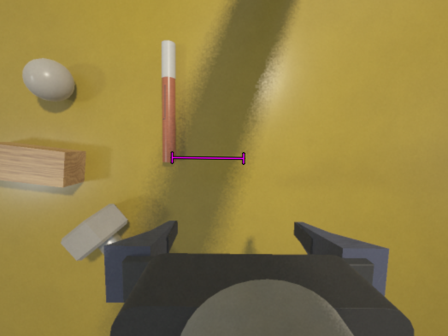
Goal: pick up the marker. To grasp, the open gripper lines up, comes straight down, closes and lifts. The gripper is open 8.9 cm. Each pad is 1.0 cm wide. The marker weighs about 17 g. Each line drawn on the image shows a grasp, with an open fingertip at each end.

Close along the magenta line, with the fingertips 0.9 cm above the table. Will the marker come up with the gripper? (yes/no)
no
